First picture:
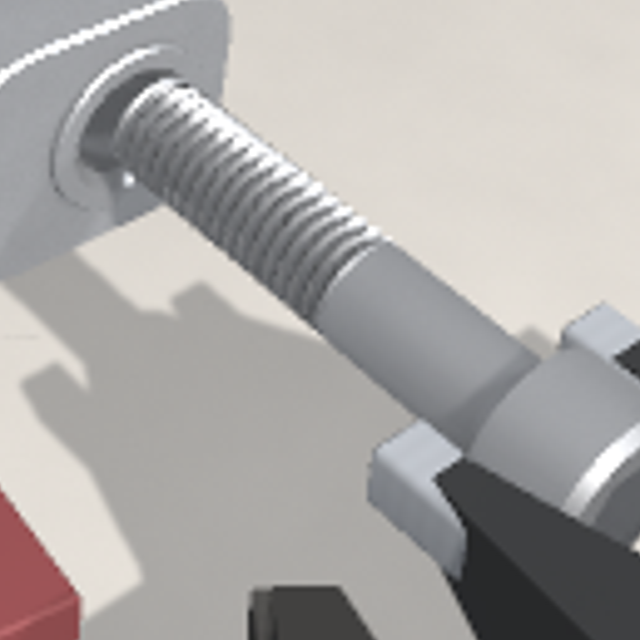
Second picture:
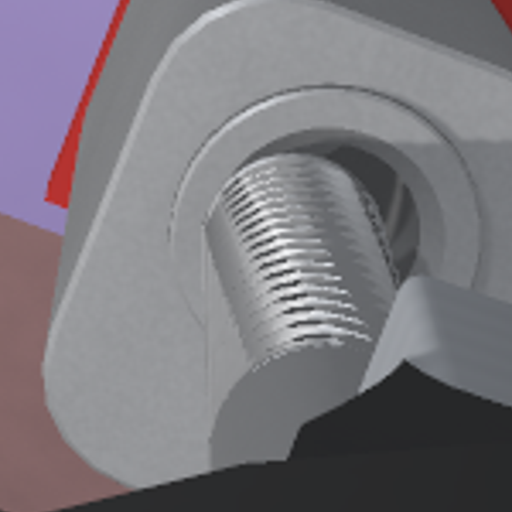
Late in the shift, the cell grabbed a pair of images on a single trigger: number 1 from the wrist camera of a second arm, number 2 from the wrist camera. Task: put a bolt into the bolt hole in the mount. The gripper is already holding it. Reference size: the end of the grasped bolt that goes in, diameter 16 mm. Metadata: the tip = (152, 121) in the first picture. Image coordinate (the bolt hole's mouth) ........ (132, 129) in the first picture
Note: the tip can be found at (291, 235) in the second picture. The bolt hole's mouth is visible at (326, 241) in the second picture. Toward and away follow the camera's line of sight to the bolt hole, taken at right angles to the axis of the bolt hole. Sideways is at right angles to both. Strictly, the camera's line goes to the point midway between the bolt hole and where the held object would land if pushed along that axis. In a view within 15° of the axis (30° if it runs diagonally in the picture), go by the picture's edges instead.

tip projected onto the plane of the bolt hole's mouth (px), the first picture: (137, 108)
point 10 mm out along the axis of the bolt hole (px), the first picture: (177, 167)
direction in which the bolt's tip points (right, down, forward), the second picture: [0.00, -0.21, 0.98]
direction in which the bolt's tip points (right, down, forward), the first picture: [-0.62, -0.46, 0.63]
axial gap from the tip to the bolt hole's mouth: 3.4 mm
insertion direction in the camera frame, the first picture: [-0.62, -0.46, 0.63]
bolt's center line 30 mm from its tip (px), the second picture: (313, 375)
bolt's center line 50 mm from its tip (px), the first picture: (402, 326)
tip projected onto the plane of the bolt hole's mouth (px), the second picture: (289, 222)

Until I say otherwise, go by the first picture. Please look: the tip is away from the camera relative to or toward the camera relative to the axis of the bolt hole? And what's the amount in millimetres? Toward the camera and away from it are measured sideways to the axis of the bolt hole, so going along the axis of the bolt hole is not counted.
toward, 2.5 mm

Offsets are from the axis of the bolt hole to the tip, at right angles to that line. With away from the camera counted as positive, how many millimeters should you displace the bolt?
2.5 mm
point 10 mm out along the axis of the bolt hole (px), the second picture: (335, 282)

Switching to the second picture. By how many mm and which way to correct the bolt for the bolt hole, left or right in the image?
2.9 mm right

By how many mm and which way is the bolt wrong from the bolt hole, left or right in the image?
2.9 mm left
